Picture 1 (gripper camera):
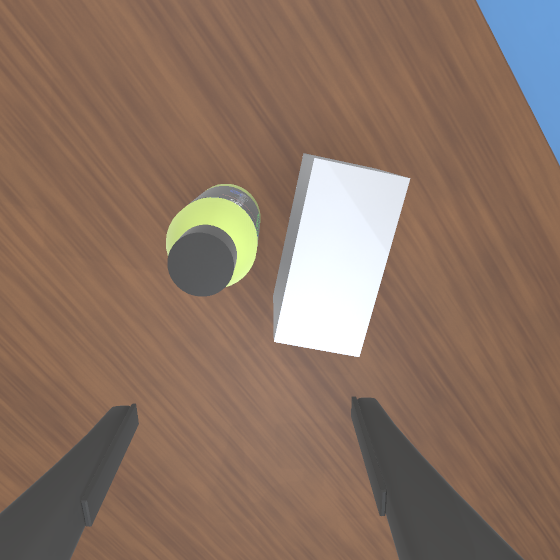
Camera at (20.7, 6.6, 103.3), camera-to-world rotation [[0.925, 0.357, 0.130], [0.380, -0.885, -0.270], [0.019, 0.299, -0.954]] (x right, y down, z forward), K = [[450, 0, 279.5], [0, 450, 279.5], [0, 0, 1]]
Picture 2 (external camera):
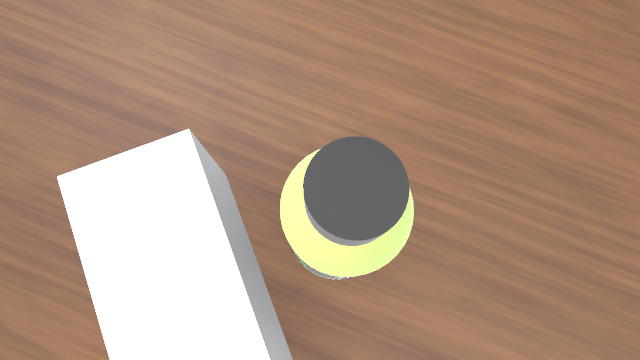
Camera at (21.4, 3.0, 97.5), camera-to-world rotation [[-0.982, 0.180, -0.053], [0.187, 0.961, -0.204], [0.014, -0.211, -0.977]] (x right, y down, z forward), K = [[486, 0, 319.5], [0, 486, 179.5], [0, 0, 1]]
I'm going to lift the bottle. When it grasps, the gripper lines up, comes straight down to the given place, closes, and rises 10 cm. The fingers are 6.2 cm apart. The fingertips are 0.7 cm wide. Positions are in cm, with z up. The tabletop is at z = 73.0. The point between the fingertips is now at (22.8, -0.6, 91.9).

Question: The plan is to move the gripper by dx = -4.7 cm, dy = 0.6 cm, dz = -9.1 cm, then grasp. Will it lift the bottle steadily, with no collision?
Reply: No.
